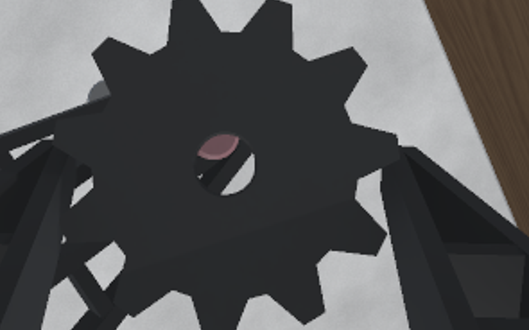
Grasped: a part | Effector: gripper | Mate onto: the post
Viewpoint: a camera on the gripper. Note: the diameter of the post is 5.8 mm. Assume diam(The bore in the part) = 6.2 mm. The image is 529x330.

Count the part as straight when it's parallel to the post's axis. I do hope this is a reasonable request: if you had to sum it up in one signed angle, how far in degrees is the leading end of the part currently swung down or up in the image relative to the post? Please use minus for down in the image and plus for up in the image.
-5°

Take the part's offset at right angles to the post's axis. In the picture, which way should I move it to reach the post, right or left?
right

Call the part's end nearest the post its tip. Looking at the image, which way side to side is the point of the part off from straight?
Right

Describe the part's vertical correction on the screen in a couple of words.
Move it up

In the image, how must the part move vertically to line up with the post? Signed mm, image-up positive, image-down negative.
+2.5 mm
